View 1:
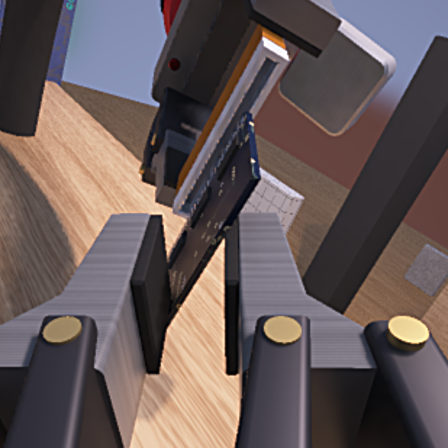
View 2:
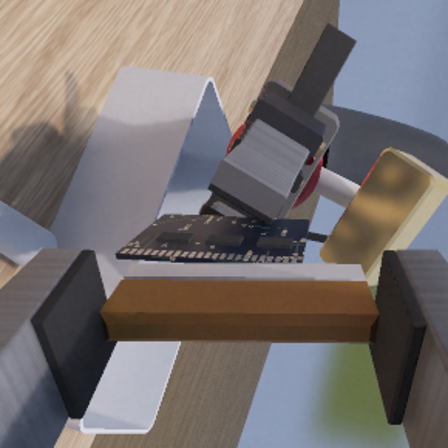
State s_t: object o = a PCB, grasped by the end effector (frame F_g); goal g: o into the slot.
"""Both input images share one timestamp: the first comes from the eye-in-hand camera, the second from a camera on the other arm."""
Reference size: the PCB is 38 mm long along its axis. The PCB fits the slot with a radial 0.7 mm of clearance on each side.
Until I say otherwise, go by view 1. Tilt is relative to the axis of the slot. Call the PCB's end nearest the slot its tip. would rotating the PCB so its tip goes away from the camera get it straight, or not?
no

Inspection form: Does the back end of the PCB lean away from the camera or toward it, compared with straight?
The back end leans 7° toward the camera.
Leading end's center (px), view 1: [204, 192]

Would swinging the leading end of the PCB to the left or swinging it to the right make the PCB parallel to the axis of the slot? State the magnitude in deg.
0 deg

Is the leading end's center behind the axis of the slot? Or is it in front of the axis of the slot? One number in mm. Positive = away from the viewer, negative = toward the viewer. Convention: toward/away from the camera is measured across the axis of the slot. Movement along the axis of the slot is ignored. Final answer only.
9.8

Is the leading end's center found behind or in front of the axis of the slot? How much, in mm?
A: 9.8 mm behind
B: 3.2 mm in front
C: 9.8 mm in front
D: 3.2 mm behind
A
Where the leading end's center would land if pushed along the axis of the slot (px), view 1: [206, 178]
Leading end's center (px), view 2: [205, 261]
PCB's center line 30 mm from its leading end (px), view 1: [197, 255]
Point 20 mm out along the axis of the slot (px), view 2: [250, 243]
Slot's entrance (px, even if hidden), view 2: [245, 276]

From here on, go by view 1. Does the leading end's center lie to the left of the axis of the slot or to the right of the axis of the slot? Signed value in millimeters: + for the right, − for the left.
-3.6
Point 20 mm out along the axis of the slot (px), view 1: [219, 188]
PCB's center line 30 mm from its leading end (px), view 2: [230, 225]
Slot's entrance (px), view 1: [222, 147]

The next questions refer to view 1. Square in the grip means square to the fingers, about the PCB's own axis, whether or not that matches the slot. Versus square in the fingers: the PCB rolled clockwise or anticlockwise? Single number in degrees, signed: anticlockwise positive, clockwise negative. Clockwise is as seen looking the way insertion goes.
-29
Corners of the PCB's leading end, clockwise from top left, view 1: [245, 112], [250, 115], [172, 256], [167, 254]
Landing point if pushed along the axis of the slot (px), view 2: [201, 274]

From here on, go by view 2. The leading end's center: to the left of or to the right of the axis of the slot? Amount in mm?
Left, 10.2 mm

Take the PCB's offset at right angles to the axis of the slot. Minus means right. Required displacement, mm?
-10.2 mm
